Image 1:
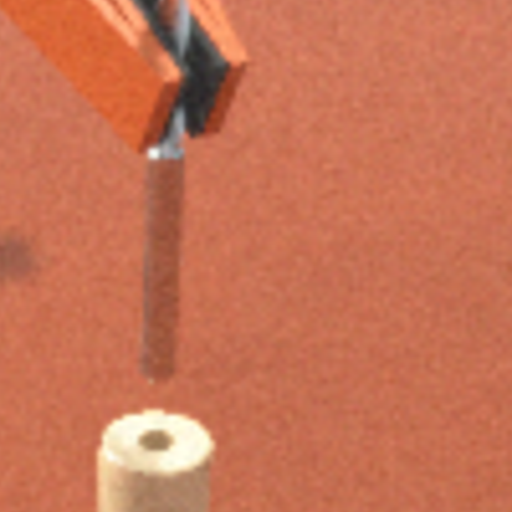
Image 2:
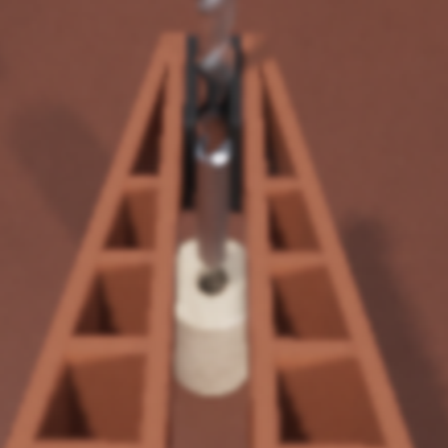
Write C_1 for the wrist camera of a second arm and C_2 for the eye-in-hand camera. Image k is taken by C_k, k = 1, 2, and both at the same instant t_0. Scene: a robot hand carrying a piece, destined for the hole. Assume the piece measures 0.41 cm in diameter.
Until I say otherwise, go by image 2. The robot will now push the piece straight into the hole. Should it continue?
Yes. It's lined up and straight, so guide it straight in.
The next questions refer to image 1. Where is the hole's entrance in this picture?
(156, 440)
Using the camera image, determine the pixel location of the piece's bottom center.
(158, 374)
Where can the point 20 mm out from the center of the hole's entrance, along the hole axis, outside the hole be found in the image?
(162, 289)
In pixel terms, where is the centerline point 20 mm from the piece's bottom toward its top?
(163, 218)
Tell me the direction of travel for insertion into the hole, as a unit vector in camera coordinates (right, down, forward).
[-0.03, 0.85, 0.53]
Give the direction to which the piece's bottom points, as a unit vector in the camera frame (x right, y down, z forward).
[-0.03, 0.85, 0.53]
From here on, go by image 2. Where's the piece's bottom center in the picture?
(211, 254)
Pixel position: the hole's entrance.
(211, 280)
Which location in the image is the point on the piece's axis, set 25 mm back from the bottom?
(213, 159)
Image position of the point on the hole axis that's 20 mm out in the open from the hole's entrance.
(212, 212)
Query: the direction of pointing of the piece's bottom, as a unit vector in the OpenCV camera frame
[0.00, 0.60, 0.80]
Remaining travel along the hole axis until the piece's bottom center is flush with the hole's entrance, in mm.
8.8 mm
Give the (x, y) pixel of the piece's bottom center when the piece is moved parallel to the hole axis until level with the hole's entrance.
(211, 282)
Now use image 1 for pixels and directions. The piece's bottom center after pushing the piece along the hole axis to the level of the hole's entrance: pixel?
(155, 439)
